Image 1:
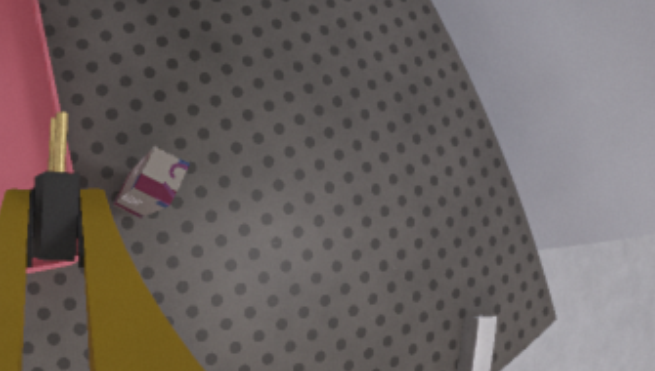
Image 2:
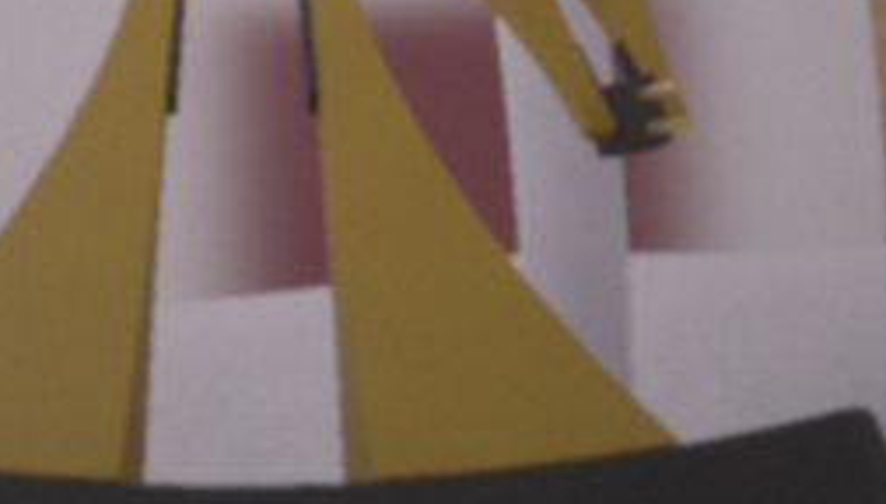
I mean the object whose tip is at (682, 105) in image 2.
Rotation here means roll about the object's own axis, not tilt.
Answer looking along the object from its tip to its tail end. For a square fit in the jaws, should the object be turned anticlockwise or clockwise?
clockwise

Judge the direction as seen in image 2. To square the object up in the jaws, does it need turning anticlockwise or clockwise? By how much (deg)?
11° clockwise

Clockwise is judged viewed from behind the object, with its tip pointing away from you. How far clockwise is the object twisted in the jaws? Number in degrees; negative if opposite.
11
